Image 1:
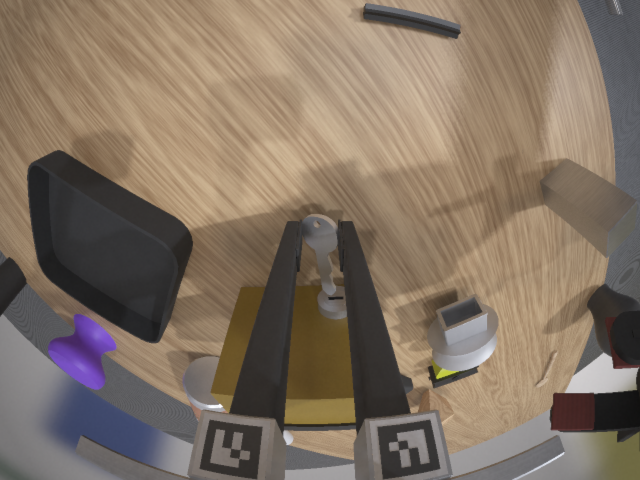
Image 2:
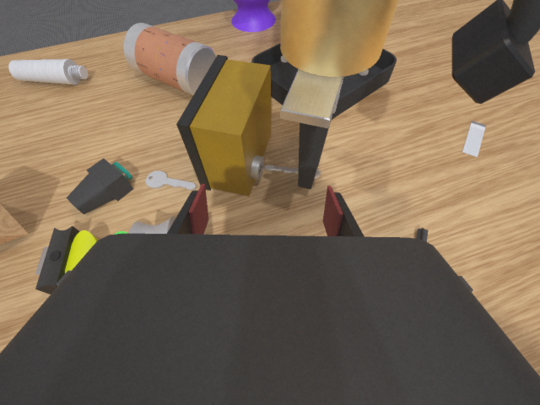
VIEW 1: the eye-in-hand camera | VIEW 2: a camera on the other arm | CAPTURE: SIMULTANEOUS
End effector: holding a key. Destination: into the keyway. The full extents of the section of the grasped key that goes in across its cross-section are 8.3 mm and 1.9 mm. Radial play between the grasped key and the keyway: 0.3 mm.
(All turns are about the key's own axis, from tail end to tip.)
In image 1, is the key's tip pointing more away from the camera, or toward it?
Away
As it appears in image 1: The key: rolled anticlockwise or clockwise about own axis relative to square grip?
Clockwise
